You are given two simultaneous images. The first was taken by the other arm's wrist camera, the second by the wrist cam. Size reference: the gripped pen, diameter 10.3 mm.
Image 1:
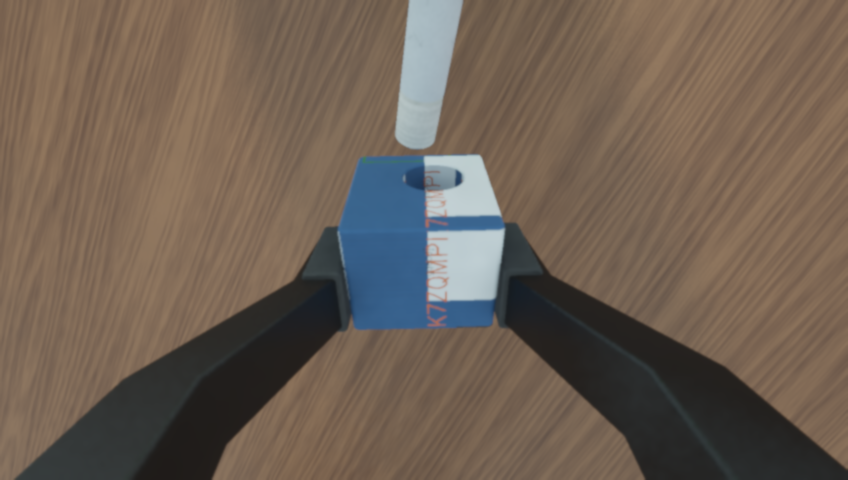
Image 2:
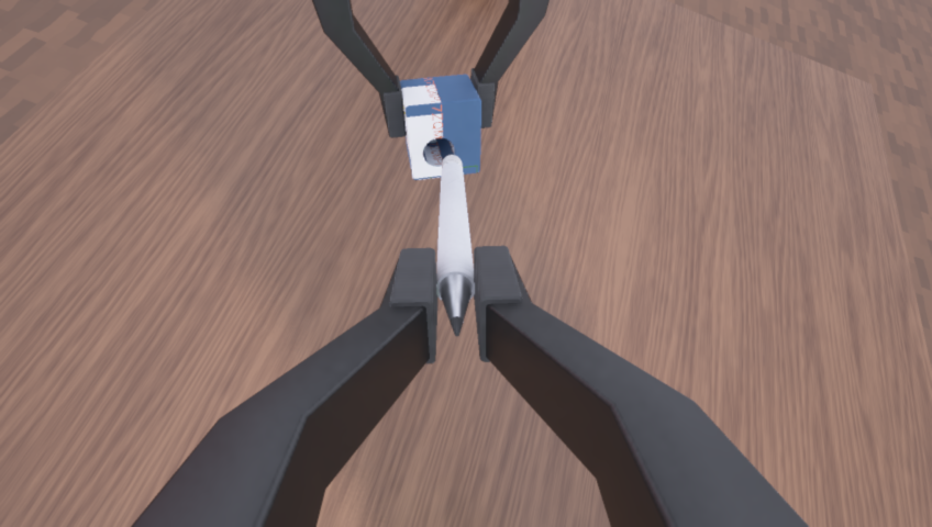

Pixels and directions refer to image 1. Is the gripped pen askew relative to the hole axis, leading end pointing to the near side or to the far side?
far side
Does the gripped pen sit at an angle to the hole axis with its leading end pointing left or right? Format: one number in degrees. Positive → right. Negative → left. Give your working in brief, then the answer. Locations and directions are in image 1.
Leading end at (414, 138)
20 mm back along its center line: (426, 65)
If it were straight, that would be at (412, 55)
The difference has a component of 13.7 px right
At about 4.41 px/mm, that's 13.7 / 4.41 = 3.1 mm
Its tail end leans asin(3.1 / 20) = 9° that way, so its leading end points left
=> -9
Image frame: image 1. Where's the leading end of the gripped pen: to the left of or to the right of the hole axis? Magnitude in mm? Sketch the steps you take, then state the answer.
Leading end at (414, 138), hole at (433, 176)
Gap along the axis ≈ 10.1 mm
Pushed straight in, it lands at (415, 174)
Its miss has a component of 18.1 px left
Scale that way ≈ 3.65 px/mm
Offset = 18.1 / 3.65 = 5.0 mm
=> 5.0 mm left
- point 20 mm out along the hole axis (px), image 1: (433, 100)
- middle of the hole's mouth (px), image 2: (439, 153)
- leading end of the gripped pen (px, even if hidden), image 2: (451, 164)
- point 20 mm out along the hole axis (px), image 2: (445, 174)
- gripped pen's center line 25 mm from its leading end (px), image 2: (452, 179)
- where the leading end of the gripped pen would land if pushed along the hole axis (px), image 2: (448, 154)
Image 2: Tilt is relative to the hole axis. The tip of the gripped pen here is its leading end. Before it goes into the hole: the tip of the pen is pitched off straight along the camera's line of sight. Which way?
Away from the lens
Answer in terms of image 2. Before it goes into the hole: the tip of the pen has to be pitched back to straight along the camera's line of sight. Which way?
Toward the lens
